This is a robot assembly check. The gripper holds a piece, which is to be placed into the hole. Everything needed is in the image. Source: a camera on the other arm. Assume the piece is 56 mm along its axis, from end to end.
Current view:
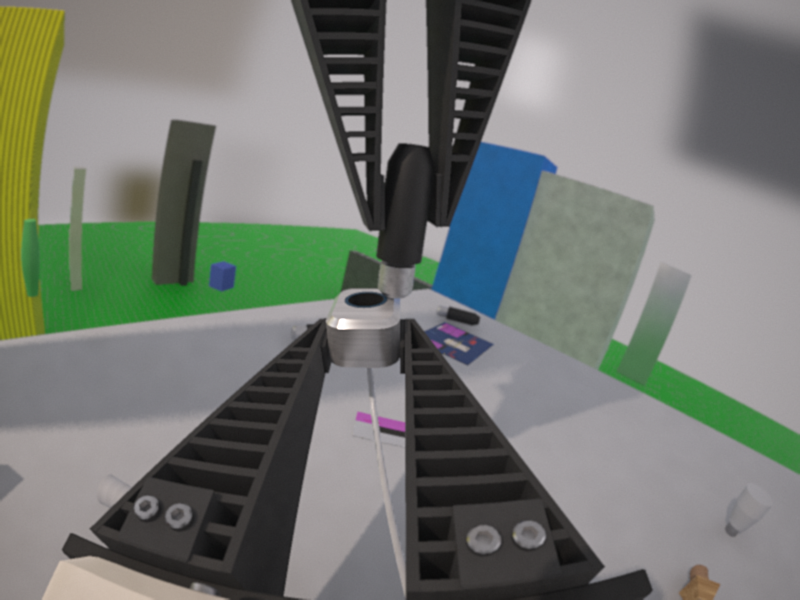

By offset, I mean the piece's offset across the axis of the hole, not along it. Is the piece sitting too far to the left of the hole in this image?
No
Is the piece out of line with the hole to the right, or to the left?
right
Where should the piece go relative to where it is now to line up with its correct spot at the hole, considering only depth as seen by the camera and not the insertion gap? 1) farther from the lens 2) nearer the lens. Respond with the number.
2
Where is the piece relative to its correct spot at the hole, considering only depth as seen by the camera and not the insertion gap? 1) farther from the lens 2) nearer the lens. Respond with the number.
1
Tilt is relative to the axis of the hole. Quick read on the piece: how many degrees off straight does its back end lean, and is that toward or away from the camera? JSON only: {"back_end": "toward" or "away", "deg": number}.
{"back_end": "away", "deg": 3}
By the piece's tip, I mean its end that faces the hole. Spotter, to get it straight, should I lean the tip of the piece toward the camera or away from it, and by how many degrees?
Away from the camera, 3°
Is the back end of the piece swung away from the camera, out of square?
Yes
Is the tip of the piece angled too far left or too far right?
Too far left
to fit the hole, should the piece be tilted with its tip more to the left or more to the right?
right
